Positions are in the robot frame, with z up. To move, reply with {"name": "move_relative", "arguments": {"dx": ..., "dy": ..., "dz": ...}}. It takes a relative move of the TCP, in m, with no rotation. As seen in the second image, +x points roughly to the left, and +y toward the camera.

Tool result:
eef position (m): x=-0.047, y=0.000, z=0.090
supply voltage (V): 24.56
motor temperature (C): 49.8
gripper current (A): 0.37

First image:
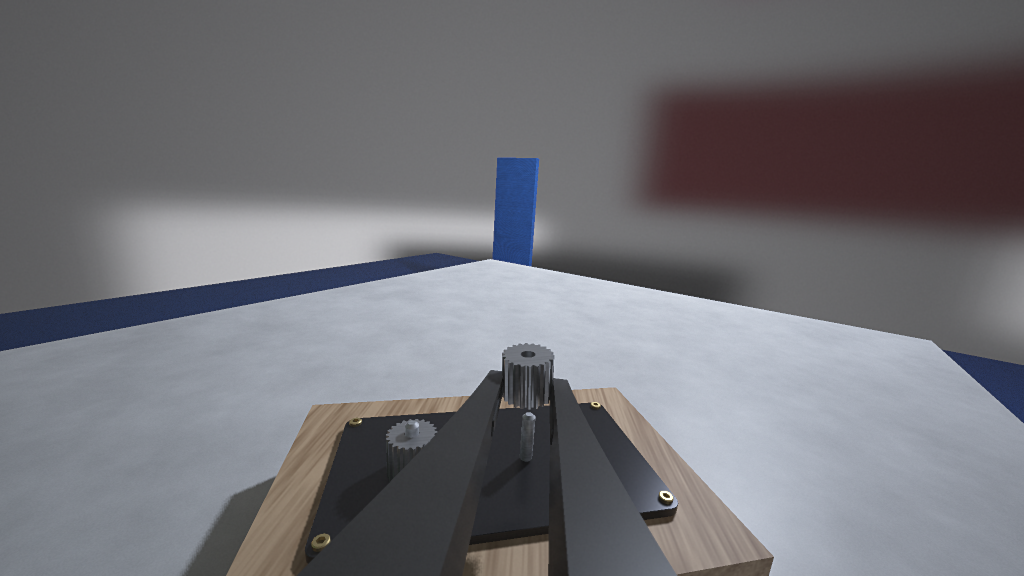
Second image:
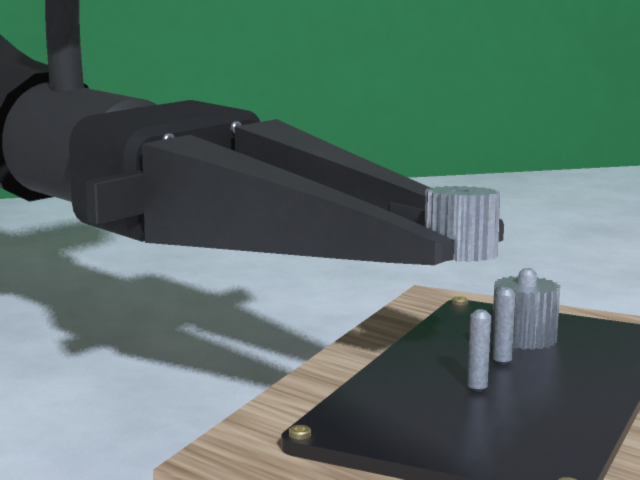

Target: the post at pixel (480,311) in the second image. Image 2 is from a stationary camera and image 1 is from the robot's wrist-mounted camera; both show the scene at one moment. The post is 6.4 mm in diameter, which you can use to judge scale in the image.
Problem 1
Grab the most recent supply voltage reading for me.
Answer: 24.56 V
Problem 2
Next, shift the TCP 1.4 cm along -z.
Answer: {"name": "move_relative", "arguments": {"dx": 0.000, "dy": 0.000, "dz": -0.014}}
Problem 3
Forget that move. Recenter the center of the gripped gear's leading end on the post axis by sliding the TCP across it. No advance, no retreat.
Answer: {"name": "move_relative", "arguments": {"dx": -0.007, "dy": 0.007, "dz": 0.000}}
